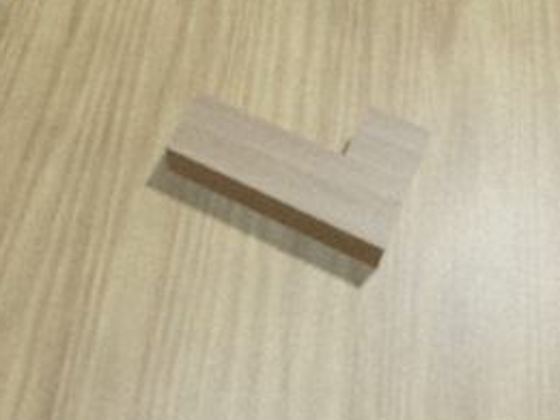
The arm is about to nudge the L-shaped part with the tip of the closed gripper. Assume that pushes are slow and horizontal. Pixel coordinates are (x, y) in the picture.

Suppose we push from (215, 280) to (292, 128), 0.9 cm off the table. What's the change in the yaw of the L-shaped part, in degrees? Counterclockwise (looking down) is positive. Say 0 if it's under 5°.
-41
